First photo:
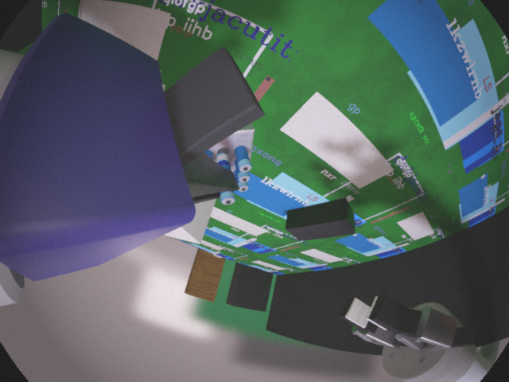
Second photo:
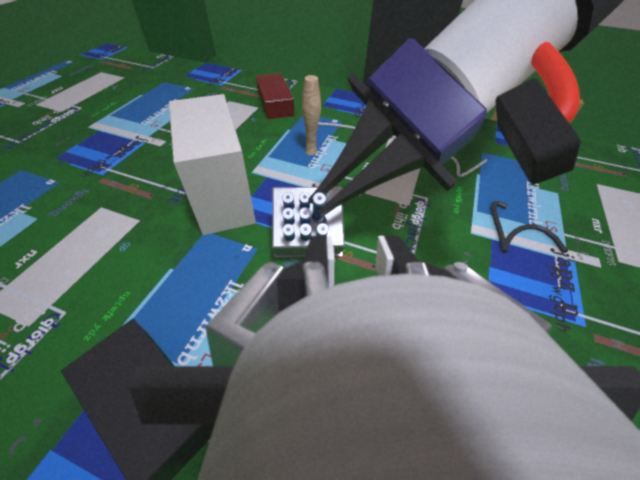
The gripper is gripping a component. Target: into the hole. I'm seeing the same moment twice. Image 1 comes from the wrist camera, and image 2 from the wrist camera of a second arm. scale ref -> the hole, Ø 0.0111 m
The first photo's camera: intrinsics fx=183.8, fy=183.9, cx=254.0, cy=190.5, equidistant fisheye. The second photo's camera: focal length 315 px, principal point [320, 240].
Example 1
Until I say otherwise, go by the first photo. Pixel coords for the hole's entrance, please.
[223, 152]
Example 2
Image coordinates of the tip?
[222, 157]
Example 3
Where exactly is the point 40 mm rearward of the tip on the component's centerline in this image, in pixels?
[227, 196]
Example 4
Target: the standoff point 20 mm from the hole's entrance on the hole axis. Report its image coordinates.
[226, 169]
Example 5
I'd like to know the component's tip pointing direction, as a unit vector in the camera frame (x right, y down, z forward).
[-0.19, -0.83, 0.52]
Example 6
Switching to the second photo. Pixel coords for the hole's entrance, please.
[321, 219]
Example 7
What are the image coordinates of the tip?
[317, 217]
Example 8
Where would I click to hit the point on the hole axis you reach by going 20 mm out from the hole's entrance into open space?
[322, 212]
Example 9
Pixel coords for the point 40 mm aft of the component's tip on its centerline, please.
[319, 200]
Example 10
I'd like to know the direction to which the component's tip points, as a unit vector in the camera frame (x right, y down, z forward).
[-0.04, 0.29, 0.96]
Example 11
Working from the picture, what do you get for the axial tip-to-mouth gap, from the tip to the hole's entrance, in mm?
2.6 mm
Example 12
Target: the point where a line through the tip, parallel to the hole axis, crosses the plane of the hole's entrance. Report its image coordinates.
[317, 218]
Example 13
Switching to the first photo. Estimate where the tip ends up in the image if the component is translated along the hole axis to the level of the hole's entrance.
[222, 155]
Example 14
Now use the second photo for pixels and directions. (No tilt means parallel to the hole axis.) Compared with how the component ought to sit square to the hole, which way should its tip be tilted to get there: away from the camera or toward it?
Away from the camera
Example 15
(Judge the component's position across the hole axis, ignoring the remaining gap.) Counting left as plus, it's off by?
3.6 mm
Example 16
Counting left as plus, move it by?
-3.6 mm
